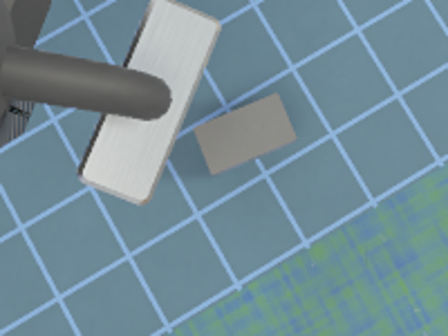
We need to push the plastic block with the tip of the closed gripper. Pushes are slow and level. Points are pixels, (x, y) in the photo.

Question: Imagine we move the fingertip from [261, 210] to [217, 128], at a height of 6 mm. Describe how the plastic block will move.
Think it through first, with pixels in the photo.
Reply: In the photo, it goes mostly up.
The center of mass is at [245, 135].
The push's line passes left of the center of mass.
Pushing up, left of the center of mass, turns it clockwise.
Answer: It slides, and turns clockwise by about 50° (seen from above).
